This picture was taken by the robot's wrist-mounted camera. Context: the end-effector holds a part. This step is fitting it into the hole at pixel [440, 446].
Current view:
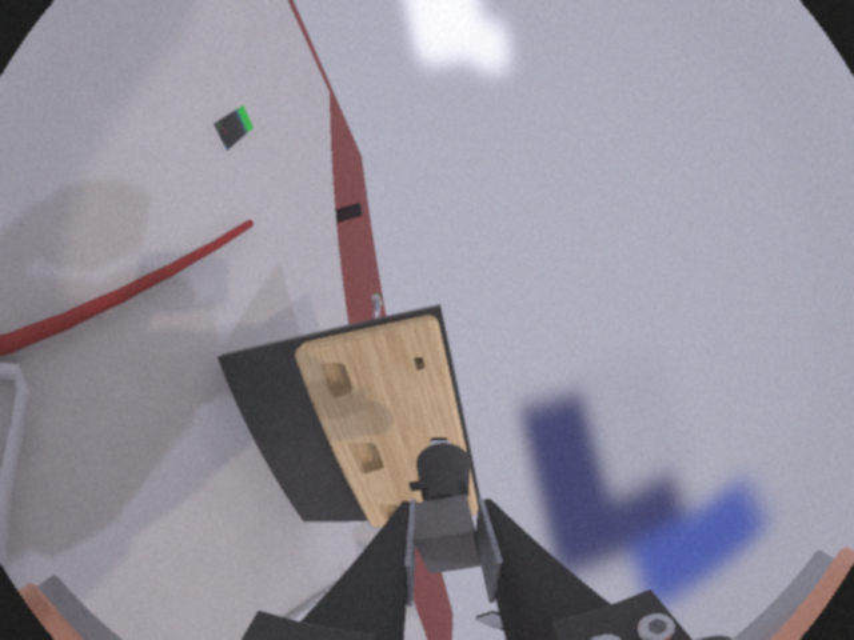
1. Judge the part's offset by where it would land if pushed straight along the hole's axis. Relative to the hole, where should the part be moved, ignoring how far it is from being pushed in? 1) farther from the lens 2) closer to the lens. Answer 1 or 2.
1
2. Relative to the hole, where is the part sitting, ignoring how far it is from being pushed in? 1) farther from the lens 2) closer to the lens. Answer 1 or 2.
2
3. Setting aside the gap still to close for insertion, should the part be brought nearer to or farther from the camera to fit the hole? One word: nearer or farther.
farther
